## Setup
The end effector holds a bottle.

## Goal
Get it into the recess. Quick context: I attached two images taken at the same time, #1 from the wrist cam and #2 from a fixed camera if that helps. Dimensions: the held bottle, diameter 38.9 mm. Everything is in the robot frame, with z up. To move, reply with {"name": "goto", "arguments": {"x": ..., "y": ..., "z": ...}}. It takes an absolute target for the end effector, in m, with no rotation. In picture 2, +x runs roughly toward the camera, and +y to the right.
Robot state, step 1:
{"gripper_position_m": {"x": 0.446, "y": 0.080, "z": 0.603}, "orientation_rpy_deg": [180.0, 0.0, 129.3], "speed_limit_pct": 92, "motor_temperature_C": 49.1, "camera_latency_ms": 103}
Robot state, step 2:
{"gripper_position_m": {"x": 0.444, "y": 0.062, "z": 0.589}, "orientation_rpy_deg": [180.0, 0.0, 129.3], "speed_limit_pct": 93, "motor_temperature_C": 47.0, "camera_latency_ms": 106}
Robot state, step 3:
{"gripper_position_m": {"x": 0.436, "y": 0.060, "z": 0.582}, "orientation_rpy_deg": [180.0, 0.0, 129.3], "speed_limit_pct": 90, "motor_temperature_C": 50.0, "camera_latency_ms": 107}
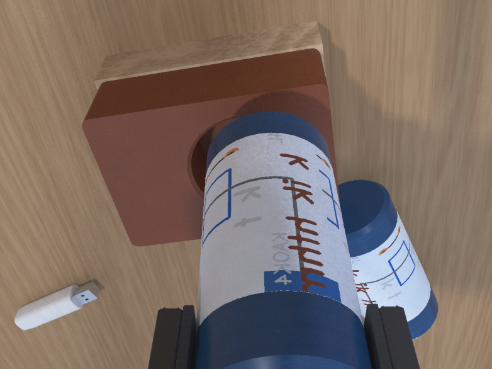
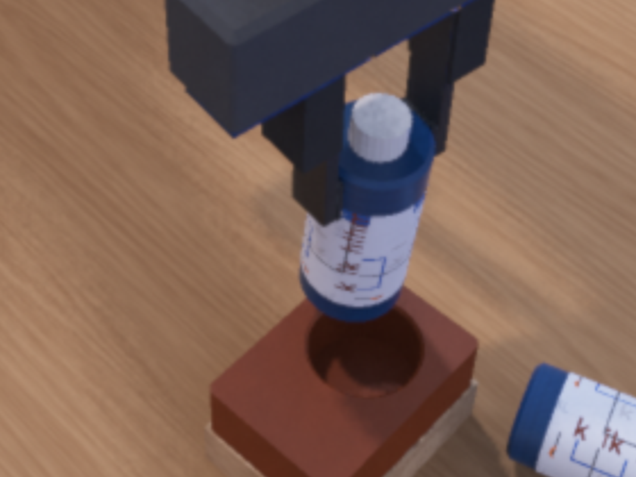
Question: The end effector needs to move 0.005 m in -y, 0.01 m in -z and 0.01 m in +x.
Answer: {"name": "goto", "arguments": {"x": 0.446, "y": 0.055, "z": 0.572}}
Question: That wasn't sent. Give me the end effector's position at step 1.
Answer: {"x": 0.446, "y": 0.080, "z": 0.603}
